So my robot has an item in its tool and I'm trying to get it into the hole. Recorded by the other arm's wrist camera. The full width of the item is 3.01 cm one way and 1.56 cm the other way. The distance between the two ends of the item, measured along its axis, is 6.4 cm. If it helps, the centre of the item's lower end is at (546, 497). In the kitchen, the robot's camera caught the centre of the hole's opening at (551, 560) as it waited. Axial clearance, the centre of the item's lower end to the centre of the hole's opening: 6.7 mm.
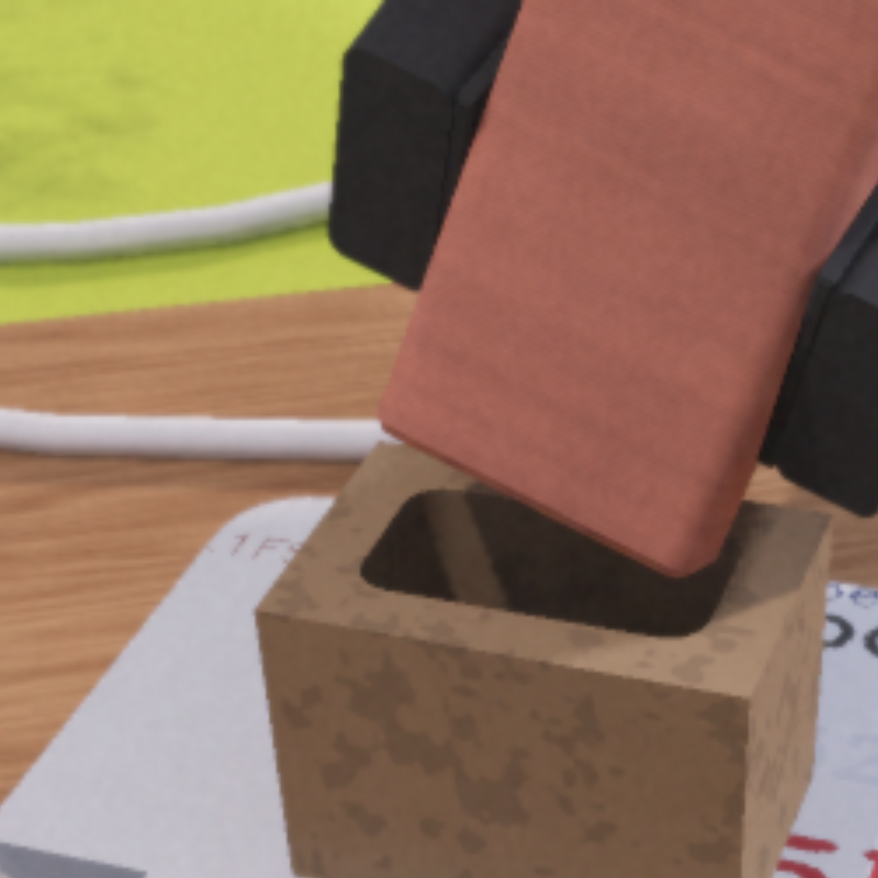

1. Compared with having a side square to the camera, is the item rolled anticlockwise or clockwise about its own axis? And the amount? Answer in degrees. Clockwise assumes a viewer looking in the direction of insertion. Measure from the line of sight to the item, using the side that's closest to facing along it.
12° clockwise
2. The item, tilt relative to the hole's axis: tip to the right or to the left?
left
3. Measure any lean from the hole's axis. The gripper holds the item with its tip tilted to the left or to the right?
The tip is tilted to the left.
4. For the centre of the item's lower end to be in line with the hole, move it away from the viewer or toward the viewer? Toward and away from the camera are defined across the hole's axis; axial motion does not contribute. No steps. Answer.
away
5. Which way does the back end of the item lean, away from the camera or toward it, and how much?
Away from the camera, 19 degrees.
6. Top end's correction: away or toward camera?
toward
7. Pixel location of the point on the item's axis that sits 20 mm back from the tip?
(638, 268)
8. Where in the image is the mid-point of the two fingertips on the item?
(620, 292)
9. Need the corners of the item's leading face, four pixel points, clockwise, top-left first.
(375, 428), (426, 420), (707, 562), (675, 580)
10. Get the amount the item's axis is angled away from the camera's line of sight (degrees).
80
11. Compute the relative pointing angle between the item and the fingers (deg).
54
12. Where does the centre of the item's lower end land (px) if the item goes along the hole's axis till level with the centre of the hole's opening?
(548, 566)
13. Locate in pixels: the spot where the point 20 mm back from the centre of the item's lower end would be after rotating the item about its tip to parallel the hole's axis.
(540, 269)
